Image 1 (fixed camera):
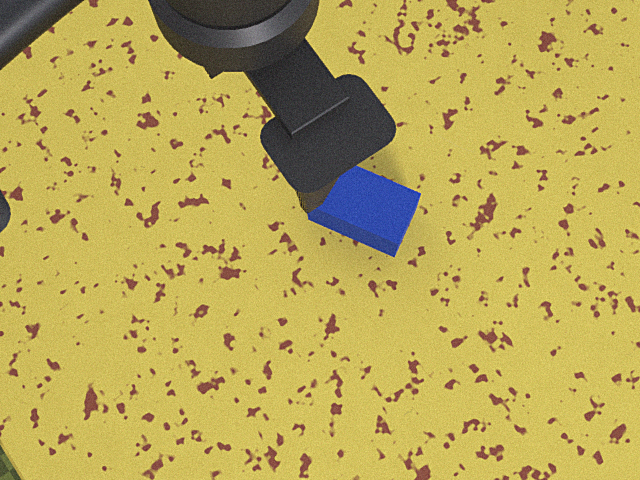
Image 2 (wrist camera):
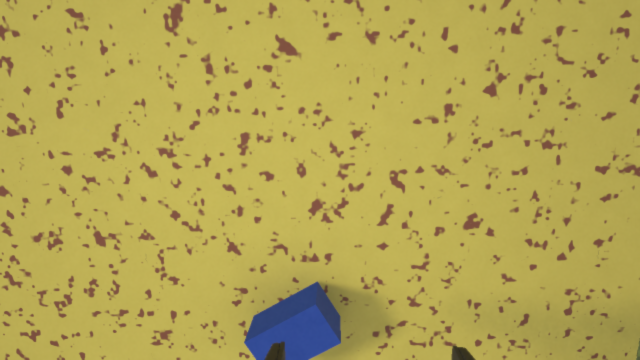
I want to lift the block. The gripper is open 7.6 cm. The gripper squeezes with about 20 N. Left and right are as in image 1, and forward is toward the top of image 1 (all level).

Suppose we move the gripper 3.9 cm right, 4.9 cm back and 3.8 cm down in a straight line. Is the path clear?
Yes.
